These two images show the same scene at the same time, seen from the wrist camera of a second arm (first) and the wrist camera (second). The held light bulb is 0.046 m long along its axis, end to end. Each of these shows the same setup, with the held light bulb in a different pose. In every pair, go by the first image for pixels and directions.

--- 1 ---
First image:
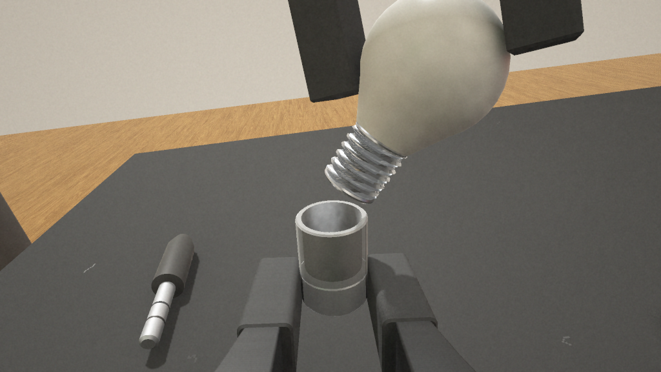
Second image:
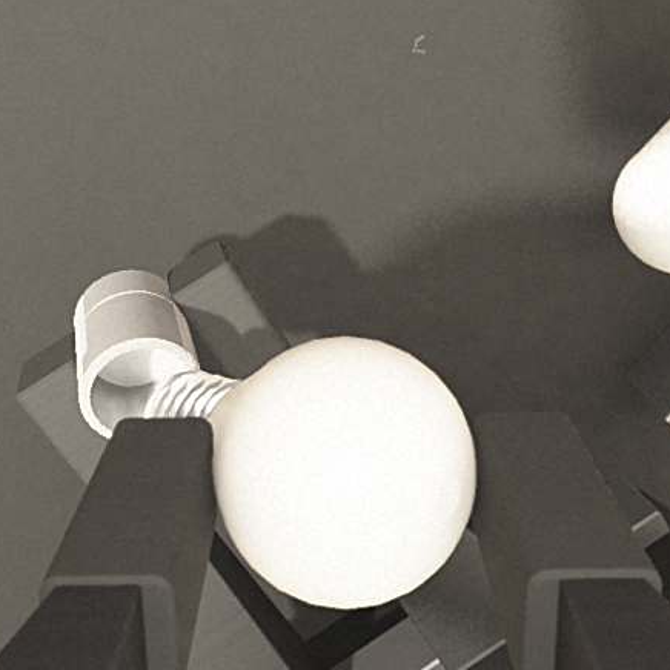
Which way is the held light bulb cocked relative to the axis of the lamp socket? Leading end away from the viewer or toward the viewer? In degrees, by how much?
toward, 1 deg
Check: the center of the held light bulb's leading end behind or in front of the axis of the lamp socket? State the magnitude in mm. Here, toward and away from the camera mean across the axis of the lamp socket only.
in front, 1.5 mm
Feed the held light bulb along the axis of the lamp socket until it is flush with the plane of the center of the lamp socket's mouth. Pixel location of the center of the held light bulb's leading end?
(349, 218)

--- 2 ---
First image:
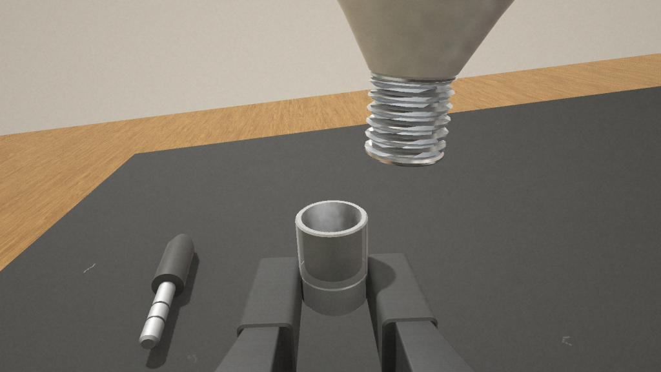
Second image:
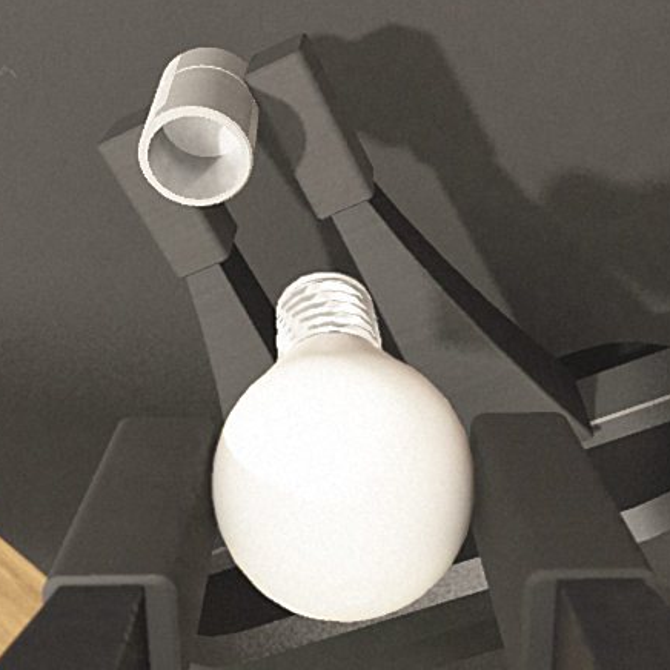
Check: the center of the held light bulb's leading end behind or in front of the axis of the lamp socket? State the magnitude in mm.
in front, 17.9 mm
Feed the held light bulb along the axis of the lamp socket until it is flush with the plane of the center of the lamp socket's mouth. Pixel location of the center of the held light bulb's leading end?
(398, 260)

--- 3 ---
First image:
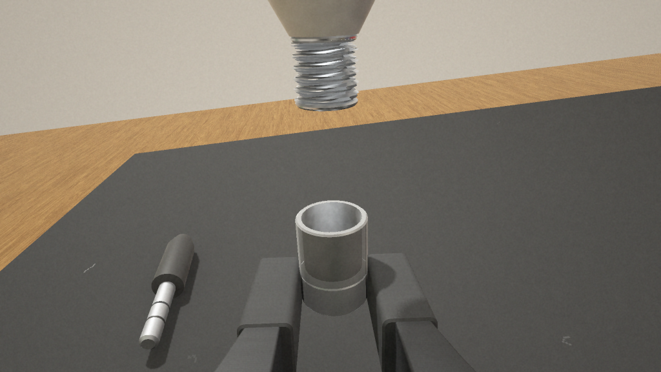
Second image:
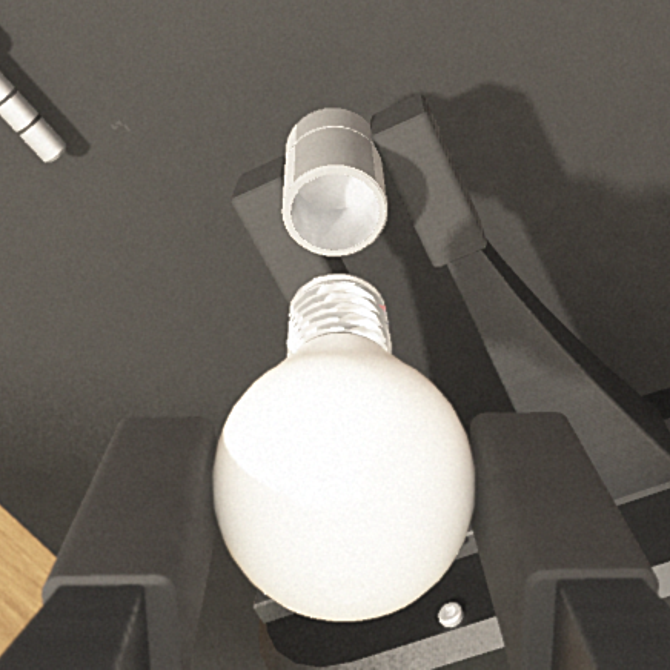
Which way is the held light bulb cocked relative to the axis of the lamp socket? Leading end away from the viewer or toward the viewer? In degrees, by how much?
0 deg
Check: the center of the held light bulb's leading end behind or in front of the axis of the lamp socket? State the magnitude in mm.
0.0 mm
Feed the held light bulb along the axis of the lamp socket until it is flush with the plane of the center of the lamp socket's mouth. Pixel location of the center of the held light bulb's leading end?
(331, 216)

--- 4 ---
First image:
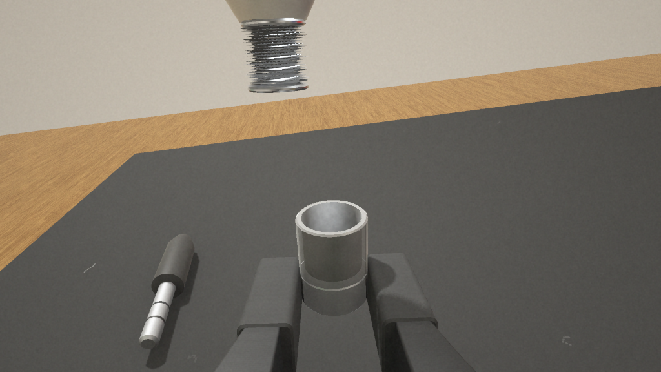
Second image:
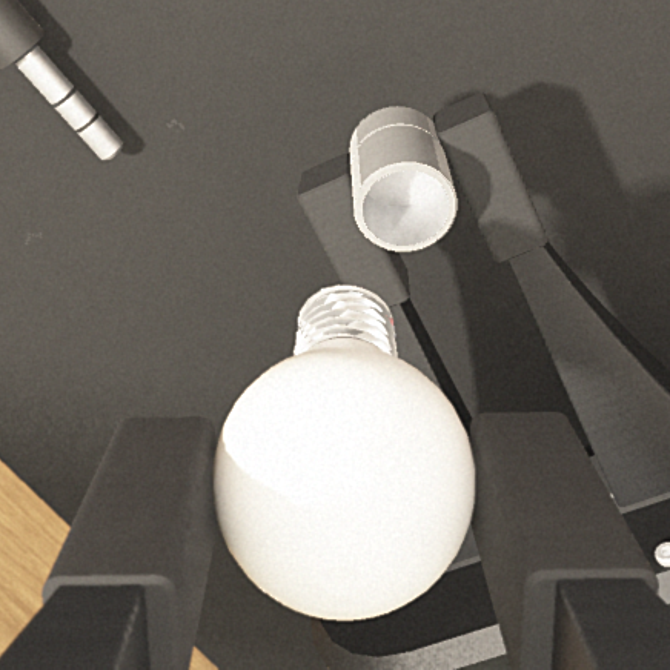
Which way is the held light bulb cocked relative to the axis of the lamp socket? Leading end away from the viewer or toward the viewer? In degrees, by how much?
toward, 5 deg
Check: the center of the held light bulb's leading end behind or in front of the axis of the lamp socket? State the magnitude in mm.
behind, 4.3 mm
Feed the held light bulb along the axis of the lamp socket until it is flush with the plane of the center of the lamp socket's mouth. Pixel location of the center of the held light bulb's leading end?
(289, 210)

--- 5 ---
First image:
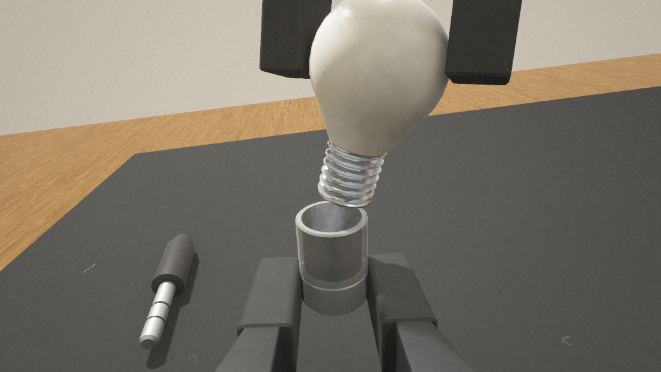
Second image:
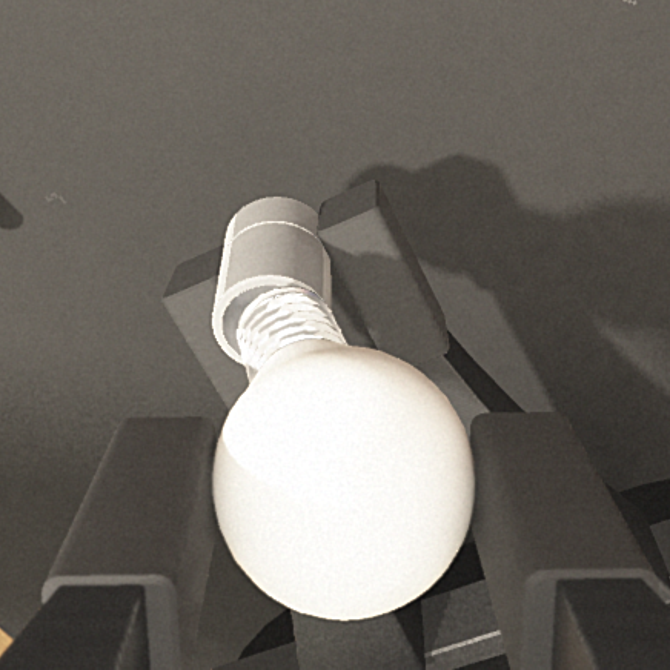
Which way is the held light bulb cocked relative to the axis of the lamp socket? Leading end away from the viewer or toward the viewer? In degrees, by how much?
away, 3 deg
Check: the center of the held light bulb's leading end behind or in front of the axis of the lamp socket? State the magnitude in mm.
behind, 2.4 mm
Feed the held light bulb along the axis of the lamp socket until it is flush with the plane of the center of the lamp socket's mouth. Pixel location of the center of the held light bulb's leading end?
(344, 210)
